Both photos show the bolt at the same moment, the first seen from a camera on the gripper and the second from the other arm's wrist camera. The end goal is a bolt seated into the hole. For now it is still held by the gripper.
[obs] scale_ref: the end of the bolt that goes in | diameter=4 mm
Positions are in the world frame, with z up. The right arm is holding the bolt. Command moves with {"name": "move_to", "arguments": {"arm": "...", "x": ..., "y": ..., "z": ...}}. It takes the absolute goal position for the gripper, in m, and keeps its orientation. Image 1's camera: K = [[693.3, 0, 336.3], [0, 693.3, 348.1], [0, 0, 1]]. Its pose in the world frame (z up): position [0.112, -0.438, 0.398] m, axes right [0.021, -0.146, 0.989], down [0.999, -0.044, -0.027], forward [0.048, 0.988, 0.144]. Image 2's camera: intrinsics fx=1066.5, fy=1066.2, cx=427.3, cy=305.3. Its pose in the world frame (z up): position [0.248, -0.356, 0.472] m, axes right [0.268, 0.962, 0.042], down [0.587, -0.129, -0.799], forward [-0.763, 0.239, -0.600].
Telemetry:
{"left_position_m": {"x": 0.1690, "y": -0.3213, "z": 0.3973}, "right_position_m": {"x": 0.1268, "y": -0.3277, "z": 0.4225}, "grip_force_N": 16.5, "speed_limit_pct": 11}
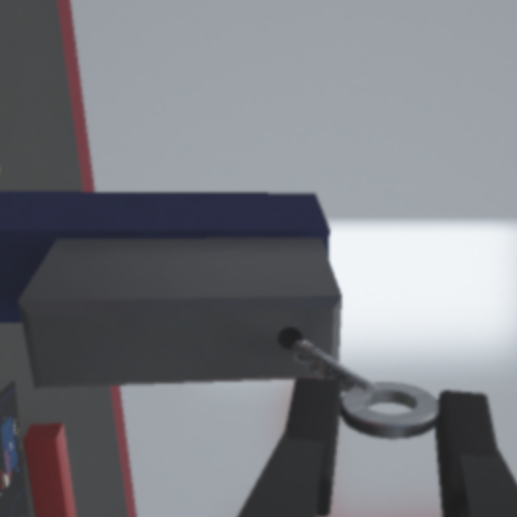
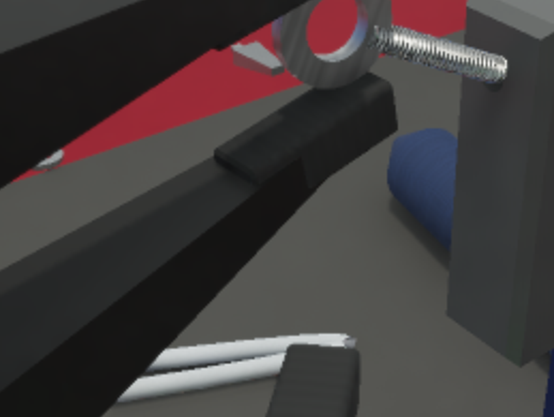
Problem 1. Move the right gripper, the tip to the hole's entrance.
{"name": "move_to", "arguments": {"arm": "right", "x": 0.1246, "y": -0.3278, "z": 0.4207}}
